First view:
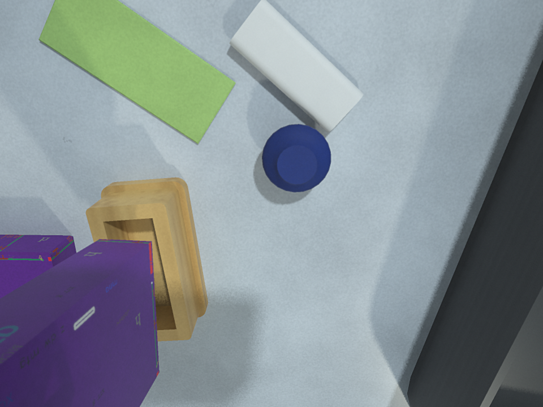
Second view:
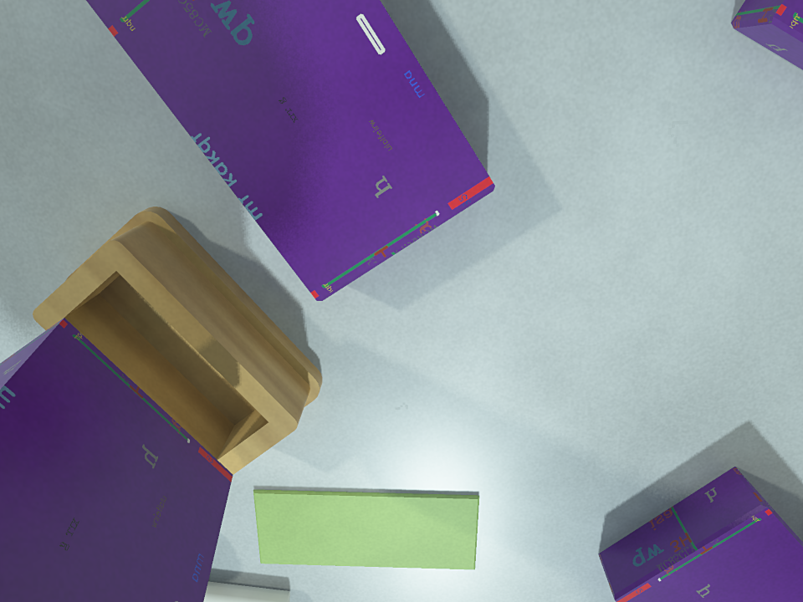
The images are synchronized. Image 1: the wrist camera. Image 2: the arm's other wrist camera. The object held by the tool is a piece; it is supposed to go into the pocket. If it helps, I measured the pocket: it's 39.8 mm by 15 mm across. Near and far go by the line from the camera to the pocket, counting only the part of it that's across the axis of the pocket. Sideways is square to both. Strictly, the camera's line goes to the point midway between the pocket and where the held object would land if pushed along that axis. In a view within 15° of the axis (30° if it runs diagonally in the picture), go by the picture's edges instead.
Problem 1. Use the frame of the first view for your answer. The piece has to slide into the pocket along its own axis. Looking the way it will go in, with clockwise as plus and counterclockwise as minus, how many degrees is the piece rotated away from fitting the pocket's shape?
+5.5°

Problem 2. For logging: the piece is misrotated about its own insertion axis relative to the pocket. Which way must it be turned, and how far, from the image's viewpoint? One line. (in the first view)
counterclockwise 5.5 degrees

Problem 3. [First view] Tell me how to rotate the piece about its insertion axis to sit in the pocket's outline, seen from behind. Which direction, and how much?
Counterclockwise, 5.5 degrees

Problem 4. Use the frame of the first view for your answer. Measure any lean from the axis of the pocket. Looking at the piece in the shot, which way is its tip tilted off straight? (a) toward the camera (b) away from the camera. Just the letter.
b

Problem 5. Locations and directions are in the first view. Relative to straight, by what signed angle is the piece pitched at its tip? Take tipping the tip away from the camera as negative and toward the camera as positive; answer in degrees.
-4.9°

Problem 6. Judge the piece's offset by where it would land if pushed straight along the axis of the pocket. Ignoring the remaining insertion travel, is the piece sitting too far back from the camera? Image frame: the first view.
No.

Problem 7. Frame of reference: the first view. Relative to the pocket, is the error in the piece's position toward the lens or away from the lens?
Toward the lens

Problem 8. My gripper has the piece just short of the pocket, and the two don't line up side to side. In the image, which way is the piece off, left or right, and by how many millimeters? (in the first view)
Right, 1.9 mm

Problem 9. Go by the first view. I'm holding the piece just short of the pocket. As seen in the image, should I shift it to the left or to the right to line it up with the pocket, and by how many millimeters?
To the left, 1.9 mm

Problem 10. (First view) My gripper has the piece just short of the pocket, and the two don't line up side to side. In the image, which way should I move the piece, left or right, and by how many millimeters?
Left, 1.9 mm

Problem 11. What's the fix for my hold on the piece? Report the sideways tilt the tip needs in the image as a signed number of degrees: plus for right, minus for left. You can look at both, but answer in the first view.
-6.9°

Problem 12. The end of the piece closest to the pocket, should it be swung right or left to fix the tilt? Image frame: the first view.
It should be swung left.
